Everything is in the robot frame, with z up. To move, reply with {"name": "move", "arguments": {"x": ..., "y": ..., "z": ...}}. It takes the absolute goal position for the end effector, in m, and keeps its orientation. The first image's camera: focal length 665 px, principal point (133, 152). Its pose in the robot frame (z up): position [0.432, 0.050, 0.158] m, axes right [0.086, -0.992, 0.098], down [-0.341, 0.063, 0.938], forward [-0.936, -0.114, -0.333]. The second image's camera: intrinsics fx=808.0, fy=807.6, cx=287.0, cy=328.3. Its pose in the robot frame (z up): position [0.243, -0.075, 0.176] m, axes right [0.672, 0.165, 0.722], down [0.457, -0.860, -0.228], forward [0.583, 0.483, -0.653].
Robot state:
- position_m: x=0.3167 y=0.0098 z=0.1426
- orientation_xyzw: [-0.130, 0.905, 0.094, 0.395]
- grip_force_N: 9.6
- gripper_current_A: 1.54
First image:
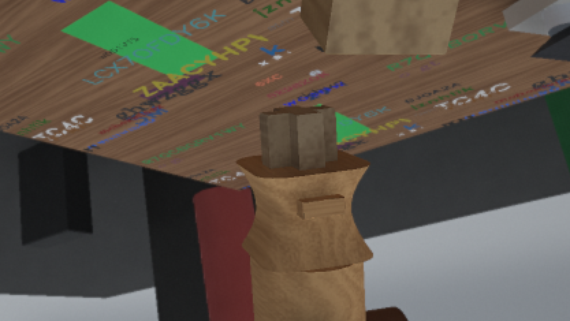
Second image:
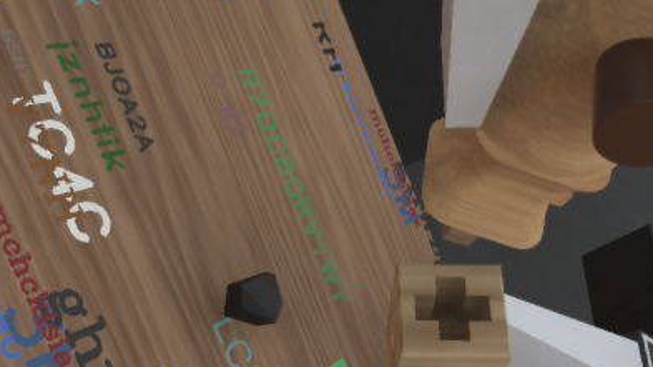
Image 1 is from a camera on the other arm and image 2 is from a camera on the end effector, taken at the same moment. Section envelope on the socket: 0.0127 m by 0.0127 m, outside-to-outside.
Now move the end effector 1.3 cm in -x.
{"name": "move", "arguments": {"x": 0.3037, "y": 0.0098, "z": 0.1426}}
